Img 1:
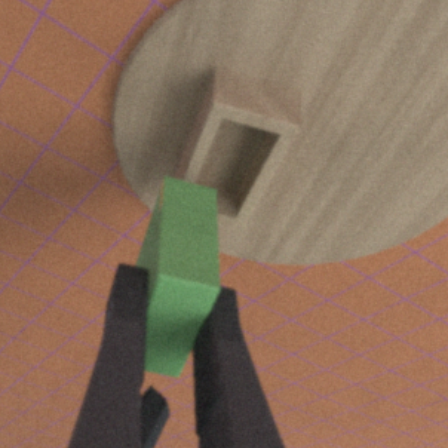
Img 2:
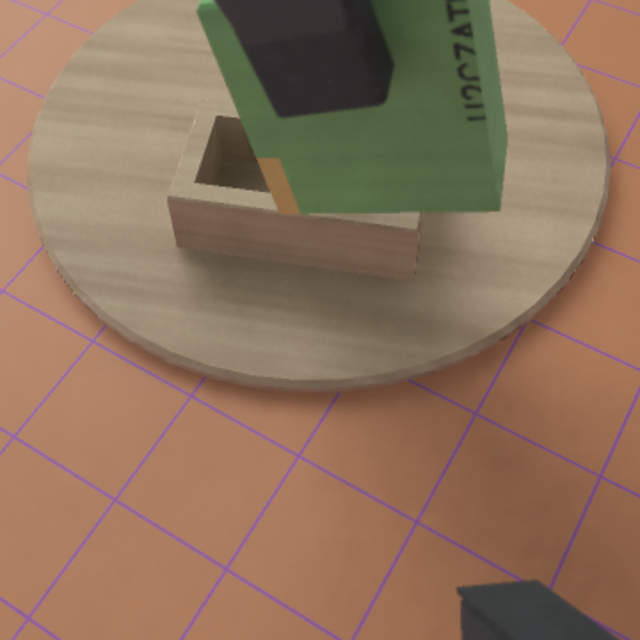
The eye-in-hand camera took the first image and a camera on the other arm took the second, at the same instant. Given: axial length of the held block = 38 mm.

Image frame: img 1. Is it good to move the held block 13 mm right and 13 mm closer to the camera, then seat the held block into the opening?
Not yet. Tilt the held block's back end 4° left and 13° farther from the camera, pivoting on its leading end. Then make that move, and guide it straight in.

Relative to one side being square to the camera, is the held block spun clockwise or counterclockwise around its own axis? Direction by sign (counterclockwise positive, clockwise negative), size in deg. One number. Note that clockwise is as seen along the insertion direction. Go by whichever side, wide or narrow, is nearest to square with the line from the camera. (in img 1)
-14

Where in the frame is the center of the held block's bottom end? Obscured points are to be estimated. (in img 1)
[173, 228]

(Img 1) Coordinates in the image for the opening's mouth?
[229, 172]

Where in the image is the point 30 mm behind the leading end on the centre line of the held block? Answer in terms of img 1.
[170, 307]

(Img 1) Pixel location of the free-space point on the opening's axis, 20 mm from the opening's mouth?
[225, 231]

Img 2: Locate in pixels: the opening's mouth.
[303, 160]

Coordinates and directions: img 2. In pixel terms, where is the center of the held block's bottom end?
[393, 179]

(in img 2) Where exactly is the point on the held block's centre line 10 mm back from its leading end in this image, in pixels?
[380, 129]

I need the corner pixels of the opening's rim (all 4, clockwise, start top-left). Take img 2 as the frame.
[216, 115], [411, 138], [398, 210], [193, 182]

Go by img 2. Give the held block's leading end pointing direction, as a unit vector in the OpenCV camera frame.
[0.27, 0.62, 0.73]

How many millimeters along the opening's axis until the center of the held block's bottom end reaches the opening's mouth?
10 mm

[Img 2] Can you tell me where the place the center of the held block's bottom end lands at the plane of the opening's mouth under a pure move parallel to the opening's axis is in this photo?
[389, 222]

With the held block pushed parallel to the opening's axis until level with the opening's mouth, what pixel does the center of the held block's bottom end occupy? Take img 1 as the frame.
[177, 200]

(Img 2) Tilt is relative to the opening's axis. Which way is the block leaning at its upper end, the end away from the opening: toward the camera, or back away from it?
Back away from it

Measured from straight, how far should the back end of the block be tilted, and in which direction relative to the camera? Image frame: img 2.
3°, toward the camera
